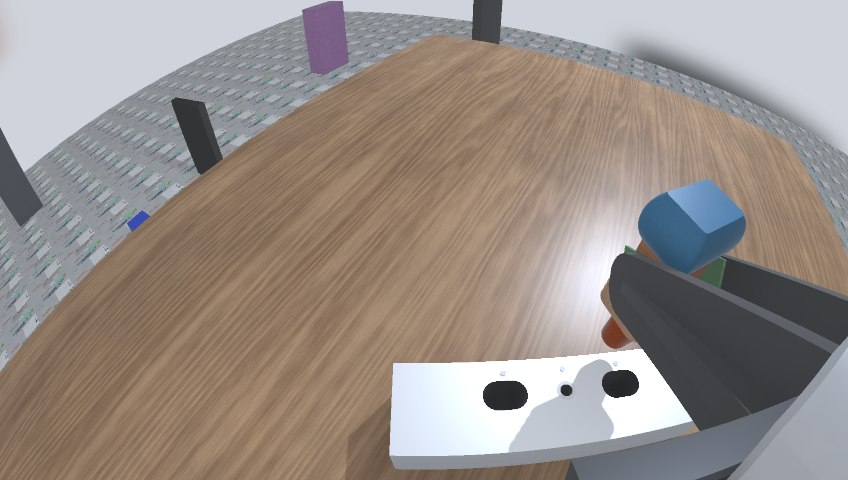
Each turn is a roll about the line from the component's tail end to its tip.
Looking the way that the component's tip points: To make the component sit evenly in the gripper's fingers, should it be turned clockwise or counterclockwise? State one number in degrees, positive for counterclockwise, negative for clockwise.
-19.8
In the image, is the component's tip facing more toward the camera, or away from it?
Away
